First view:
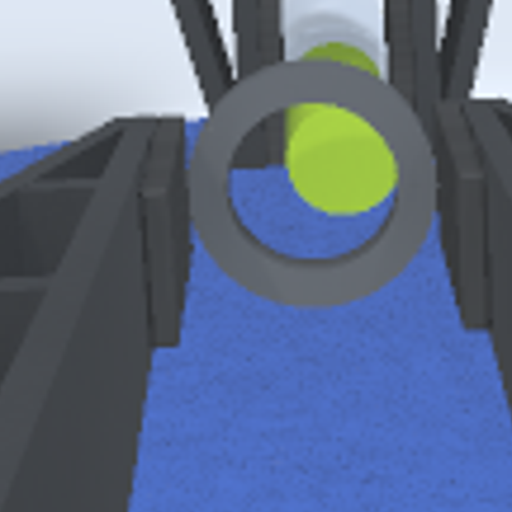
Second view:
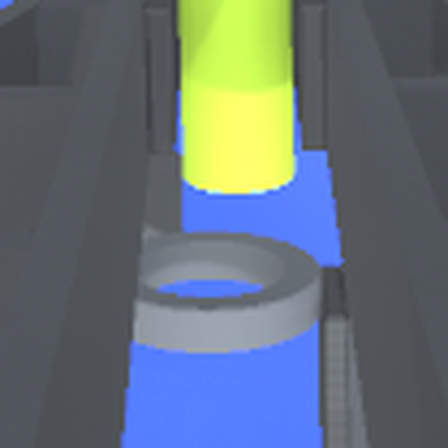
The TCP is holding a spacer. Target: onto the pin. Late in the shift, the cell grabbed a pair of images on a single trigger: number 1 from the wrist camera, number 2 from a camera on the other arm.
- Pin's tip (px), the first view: (344, 159)
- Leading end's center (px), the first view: (312, 177)
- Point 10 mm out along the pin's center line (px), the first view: (347, 184)
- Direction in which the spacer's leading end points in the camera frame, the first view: [0.00, -0.14, 0.99]
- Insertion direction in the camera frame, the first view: [-0.02, -0.17, 0.99]
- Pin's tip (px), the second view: (238, 174)
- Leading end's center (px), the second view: (209, 267)
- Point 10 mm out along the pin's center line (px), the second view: (240, 264)
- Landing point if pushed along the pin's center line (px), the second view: (207, 177)
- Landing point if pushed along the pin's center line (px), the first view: (311, 153)
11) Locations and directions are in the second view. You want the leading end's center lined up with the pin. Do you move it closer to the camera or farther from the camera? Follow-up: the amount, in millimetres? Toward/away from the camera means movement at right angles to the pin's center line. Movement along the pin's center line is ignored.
0.8 mm farther
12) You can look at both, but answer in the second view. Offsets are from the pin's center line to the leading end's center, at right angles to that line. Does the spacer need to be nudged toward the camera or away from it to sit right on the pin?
Away from it
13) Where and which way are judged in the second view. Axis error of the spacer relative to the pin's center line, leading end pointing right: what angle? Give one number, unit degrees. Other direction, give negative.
1
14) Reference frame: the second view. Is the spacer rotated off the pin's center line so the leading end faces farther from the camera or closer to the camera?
Farther
